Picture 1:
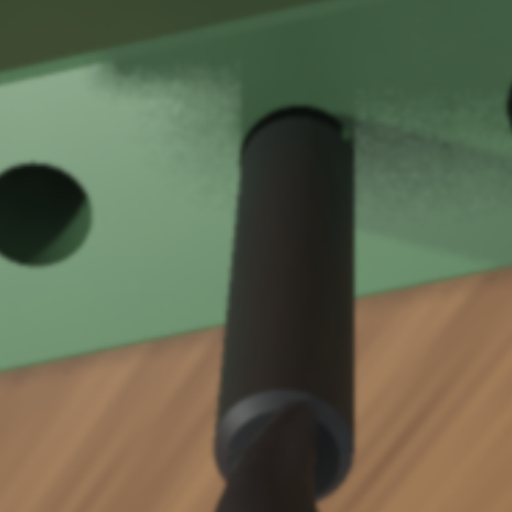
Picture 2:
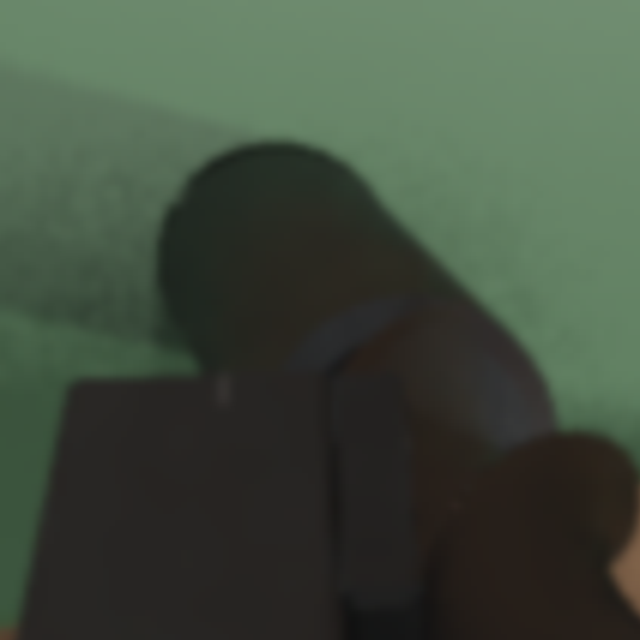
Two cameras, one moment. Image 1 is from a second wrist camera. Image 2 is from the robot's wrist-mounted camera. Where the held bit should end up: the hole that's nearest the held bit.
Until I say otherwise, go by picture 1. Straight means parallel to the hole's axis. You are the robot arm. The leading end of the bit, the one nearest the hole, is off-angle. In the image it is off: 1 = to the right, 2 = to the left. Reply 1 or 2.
1
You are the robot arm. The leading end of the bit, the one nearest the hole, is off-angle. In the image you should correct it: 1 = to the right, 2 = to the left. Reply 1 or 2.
2
